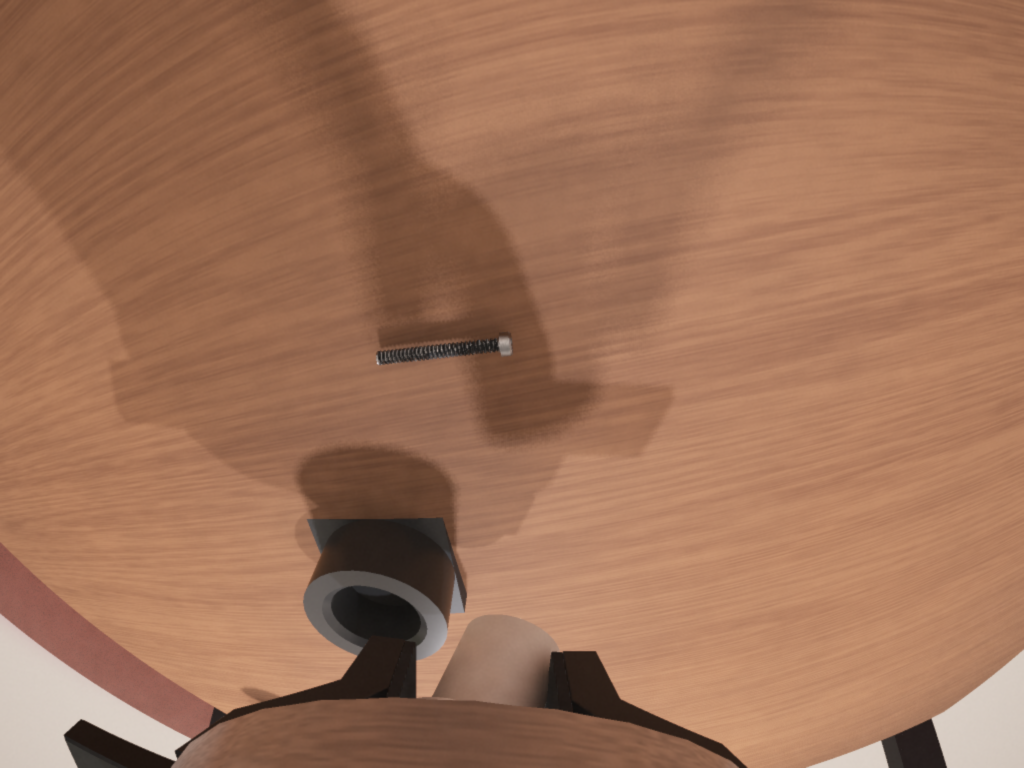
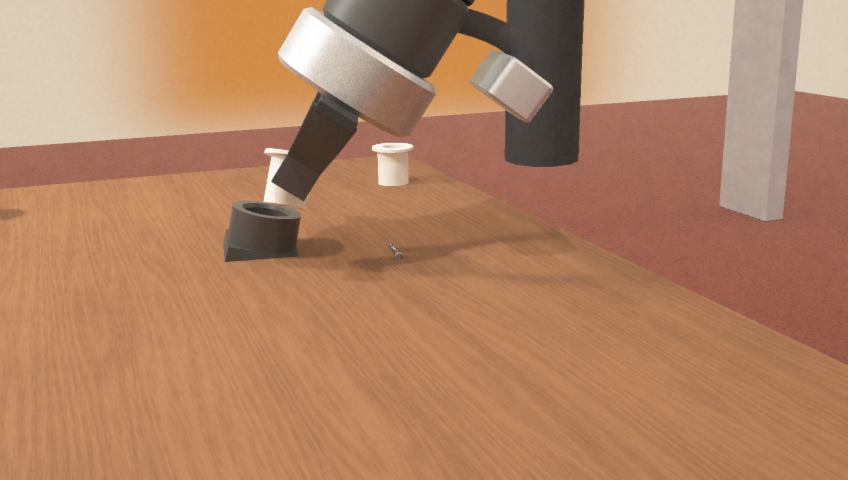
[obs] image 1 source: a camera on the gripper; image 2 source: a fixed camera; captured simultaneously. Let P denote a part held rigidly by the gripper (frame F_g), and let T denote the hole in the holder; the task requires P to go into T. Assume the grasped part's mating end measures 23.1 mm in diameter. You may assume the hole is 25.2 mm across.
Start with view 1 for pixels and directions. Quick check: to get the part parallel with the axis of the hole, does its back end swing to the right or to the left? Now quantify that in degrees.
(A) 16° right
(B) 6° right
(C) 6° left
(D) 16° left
A

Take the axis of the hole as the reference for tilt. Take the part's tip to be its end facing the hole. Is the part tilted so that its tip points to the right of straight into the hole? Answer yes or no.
yes

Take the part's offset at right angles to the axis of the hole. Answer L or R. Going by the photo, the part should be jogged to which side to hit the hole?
L

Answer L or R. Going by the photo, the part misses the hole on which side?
R

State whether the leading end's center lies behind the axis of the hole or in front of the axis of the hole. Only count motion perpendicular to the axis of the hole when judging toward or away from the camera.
in front
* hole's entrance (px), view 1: [373, 621]
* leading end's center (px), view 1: [511, 646]
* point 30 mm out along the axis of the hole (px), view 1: [348, 716]
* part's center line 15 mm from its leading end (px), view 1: [491, 697]
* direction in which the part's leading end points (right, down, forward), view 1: [0.29, -0.39, 0.88]
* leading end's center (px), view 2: [284, 205]
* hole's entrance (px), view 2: [267, 209]
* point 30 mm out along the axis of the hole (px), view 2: [275, 159]
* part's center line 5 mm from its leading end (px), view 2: [286, 196]
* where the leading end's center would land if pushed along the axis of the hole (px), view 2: [281, 227]
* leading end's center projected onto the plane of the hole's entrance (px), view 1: [512, 608]

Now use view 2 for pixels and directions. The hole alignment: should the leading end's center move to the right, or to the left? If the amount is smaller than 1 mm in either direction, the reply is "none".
left
